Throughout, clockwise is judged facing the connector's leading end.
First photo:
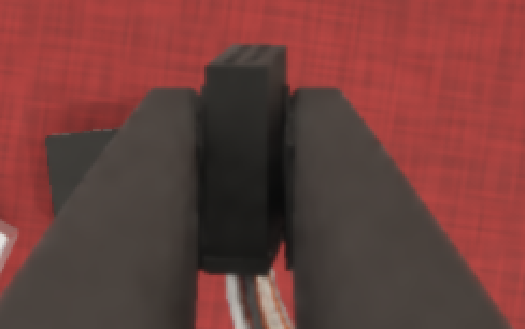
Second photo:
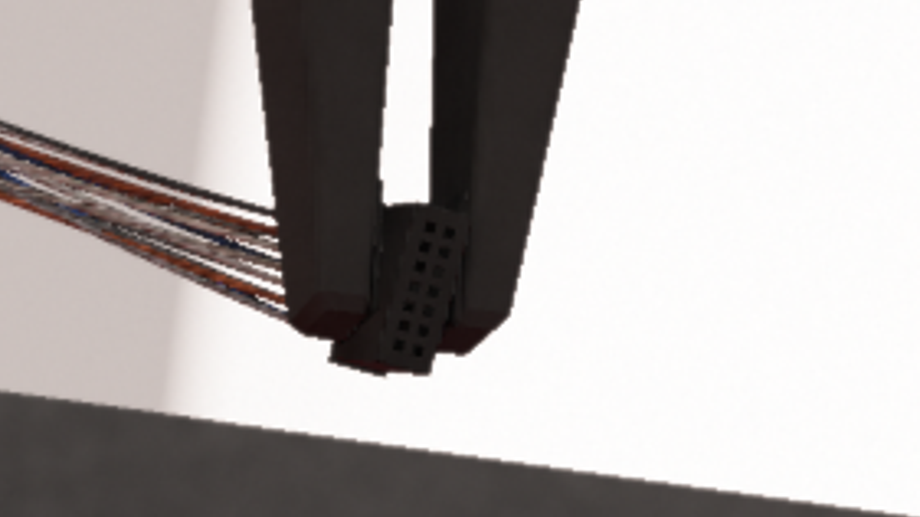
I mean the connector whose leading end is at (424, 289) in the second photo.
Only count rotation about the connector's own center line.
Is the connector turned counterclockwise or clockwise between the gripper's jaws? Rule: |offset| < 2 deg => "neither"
Clockwise
